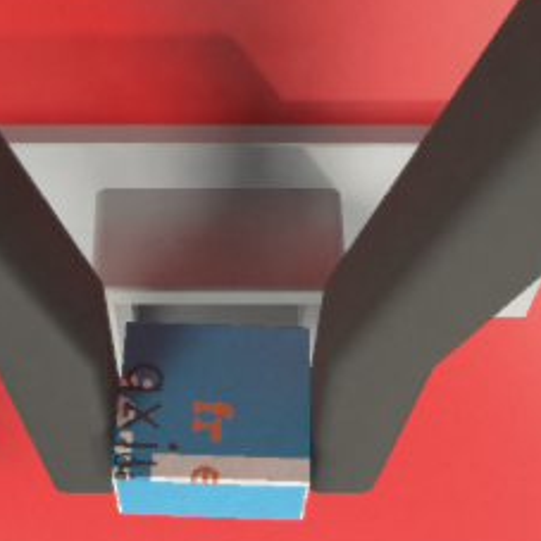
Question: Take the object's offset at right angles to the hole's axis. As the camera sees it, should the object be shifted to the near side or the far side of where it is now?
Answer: the far side
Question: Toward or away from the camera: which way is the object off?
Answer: Toward the camera
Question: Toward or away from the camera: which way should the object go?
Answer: Away from the camera
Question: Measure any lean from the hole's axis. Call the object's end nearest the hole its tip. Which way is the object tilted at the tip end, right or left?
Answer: Right
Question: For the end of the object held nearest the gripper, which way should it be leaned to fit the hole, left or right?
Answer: right
